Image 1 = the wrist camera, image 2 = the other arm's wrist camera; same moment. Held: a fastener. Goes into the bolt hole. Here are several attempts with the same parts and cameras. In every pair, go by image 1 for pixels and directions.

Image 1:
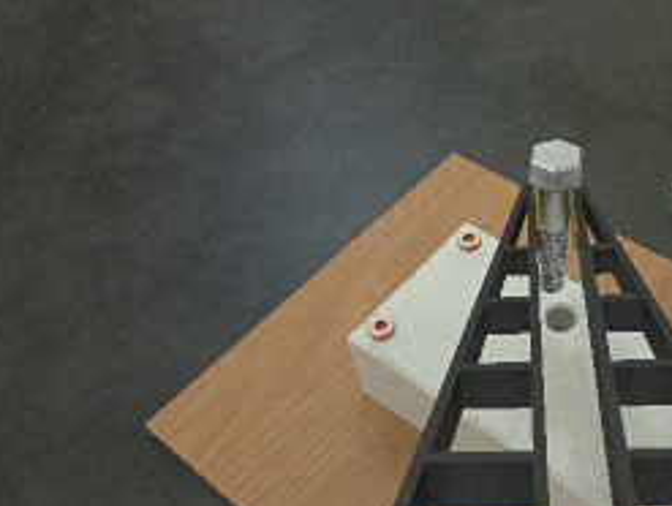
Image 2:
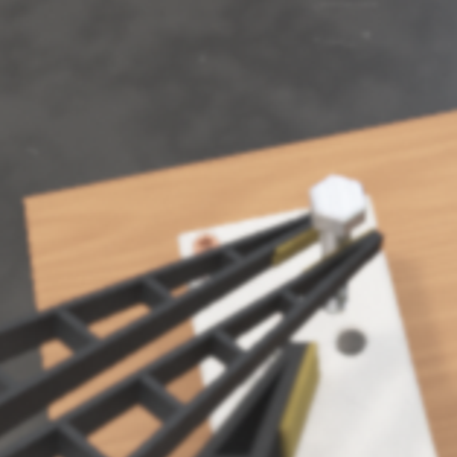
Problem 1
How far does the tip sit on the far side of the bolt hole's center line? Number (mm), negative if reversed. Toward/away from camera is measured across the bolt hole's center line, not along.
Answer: -0.5

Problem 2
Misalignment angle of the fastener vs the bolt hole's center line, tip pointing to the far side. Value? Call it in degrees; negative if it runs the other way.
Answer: -9

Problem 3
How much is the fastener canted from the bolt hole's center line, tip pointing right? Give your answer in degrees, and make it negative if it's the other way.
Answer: -2
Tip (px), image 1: (549, 284)

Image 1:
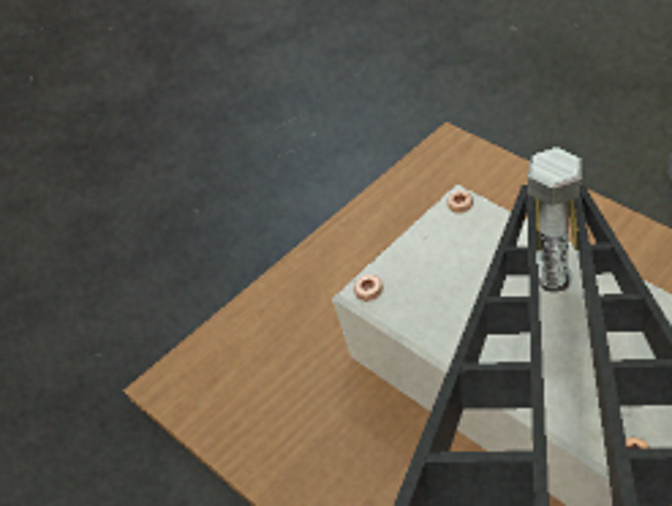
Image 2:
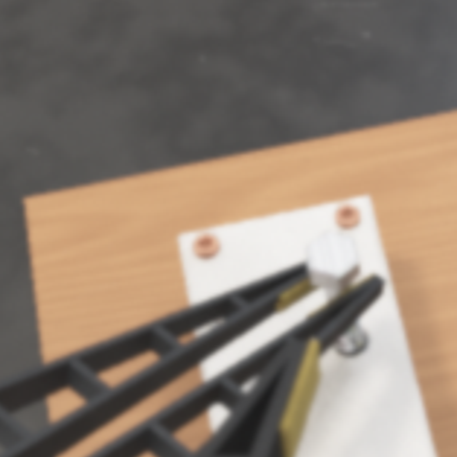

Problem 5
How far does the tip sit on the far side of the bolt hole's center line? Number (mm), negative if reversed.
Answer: -0.1

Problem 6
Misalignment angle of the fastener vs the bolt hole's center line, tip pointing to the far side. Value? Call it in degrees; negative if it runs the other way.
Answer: 0

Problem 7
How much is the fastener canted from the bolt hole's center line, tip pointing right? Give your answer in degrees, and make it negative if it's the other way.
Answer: 0
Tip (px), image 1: (552, 277)

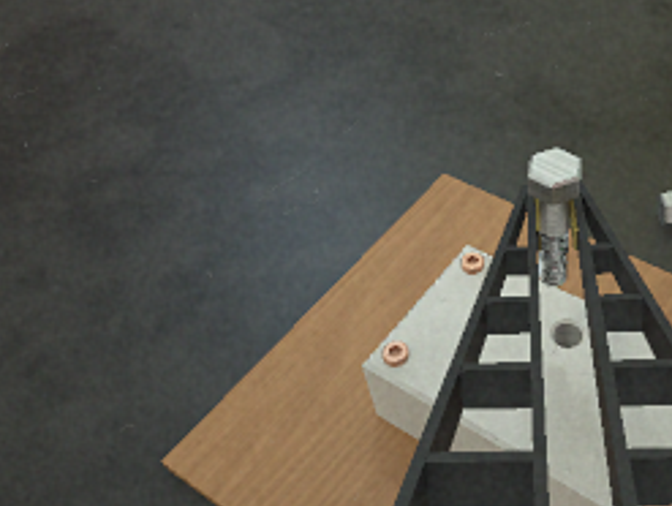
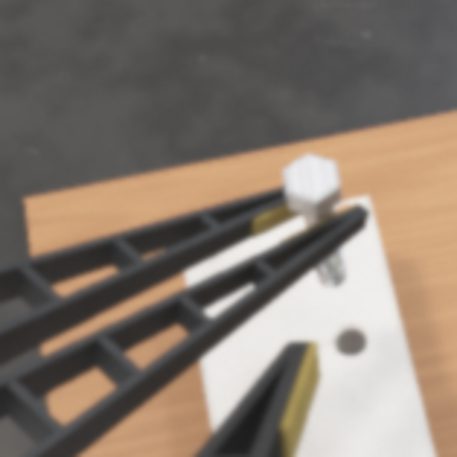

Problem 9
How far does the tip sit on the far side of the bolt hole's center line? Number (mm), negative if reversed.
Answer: 0.9

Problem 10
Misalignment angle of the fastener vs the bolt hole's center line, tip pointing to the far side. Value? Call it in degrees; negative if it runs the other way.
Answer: 0

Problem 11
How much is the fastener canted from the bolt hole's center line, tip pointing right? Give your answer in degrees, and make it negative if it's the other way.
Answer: 0
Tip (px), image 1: (553, 277)

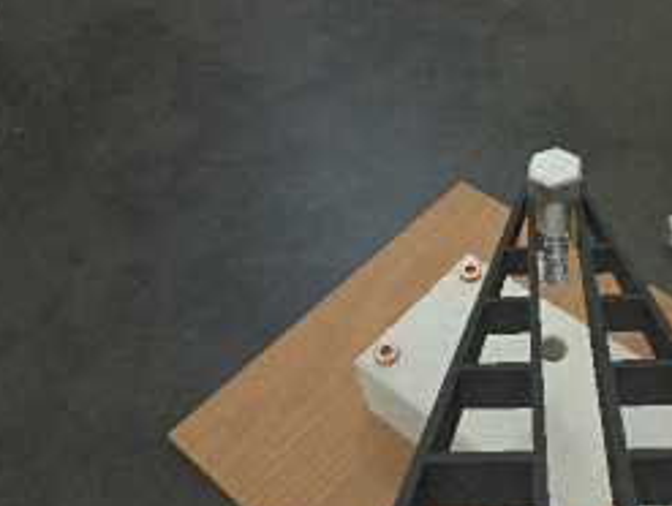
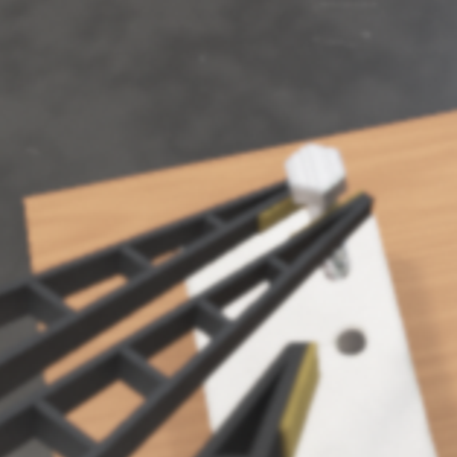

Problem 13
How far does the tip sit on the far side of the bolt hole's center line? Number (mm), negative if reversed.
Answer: 0.2

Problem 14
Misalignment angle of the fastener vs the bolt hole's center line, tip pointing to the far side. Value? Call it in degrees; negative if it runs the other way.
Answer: 0

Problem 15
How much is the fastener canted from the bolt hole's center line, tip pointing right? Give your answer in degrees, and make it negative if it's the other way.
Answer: 0
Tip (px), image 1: (553, 277)

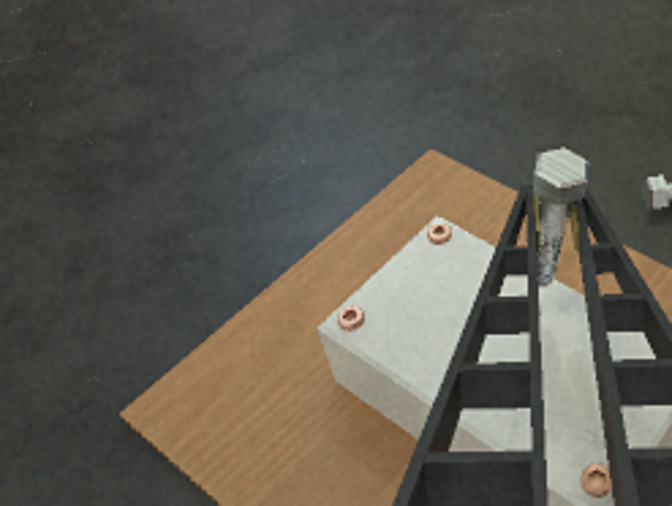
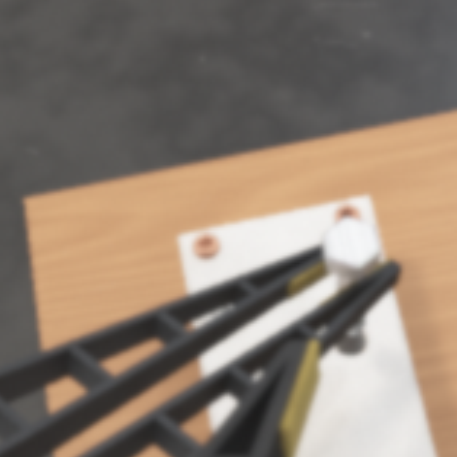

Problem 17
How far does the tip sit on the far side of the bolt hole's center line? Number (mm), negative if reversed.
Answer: -1.0

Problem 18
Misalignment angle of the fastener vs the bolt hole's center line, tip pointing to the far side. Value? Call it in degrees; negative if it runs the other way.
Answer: 0

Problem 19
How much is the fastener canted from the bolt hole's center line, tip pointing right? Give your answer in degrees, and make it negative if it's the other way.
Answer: -7
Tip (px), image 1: (540, 277)
